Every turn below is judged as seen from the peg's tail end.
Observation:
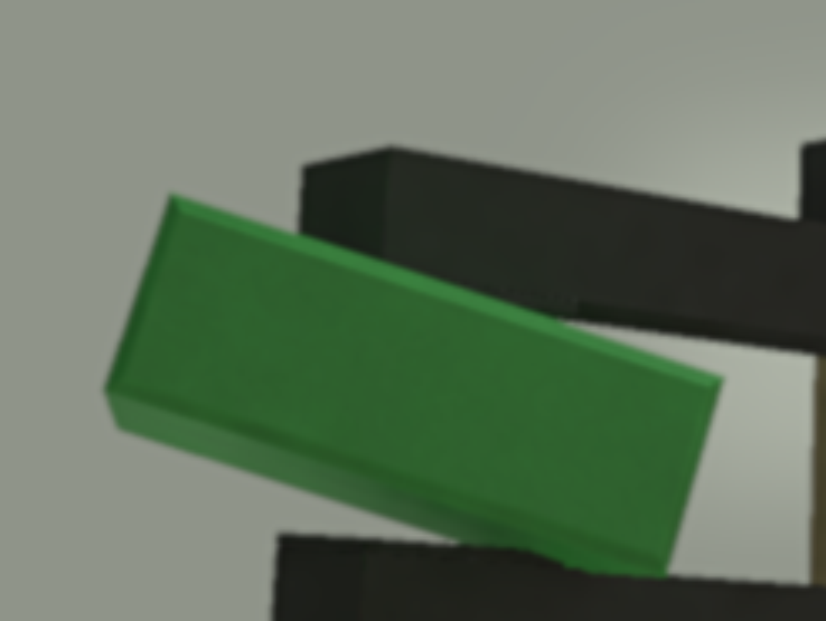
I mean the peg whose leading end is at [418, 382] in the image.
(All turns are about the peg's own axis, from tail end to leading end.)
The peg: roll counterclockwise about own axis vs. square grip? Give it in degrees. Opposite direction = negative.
14
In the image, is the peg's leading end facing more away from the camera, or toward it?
Toward
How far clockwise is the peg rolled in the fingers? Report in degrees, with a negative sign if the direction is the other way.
-14
